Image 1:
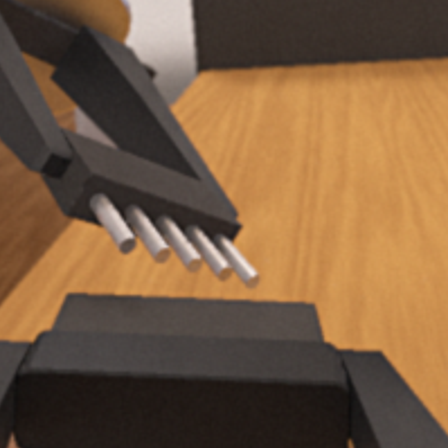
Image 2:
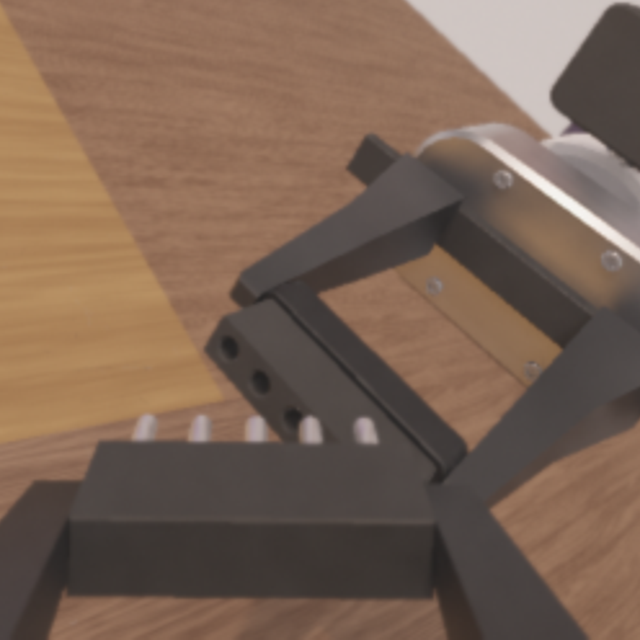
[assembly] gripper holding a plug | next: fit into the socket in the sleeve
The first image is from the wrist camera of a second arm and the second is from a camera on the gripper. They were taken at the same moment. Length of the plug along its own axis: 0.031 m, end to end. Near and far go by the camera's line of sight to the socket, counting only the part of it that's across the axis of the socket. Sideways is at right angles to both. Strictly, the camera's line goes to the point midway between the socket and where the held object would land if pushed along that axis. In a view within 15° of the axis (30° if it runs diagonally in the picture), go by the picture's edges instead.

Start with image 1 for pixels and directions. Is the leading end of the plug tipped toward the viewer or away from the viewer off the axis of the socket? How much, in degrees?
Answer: away, 16°

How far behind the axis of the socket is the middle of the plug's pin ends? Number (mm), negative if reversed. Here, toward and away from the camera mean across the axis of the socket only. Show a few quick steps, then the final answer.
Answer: Image 1: leading end at (195, 265), socket at (189, 322)
Image 2: leading end at (255, 426), socket at (292, 420)
Let g be the gap along the axis, d the offset away from image 1's camera, and s the offset to the right in image 1
s ≈ 0.2 mm
In image 1 it looks 9.2 mm out along the axis: 0.46 g - 0.89 d = 9.2
In image 2 it looks 5.1 mm out along the axis: 0.64 g + 0.7 d + 0.32 s = 5.1
Solving: g = 12.2 mm, d = -4.0 mm
So: -4.0

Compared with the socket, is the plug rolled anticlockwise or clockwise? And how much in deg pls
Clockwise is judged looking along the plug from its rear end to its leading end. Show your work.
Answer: Across its leading end, its midline runs from (190, 272) to (200, 257)
Matched to the socket, that would run from (194, 272) to (196, 257)
So it's rolled about 31° anticlockwise
So: anticlockwise, 31°

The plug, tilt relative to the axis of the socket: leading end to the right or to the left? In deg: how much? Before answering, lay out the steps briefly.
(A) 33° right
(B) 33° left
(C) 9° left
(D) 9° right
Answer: Leading end at (195, 265)
30 mm back along its center line: (125, 174)
If it were straight, that would be at (200, 205)
The difference has a component of 75.3 px to the left
At about 4.65 px/mm, that's 75.3 / 4.65 = 16.2 mm
Its rear end leans asin(16.2 / 30) = 33° that way, so its leading end points to the right
So: A
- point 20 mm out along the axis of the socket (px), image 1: (194, 268)
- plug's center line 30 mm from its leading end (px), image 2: (252, 556)
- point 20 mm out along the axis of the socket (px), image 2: (212, 467)
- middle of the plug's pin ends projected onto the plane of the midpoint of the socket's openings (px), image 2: (301, 401)
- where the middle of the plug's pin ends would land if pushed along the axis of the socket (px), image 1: (192, 298)
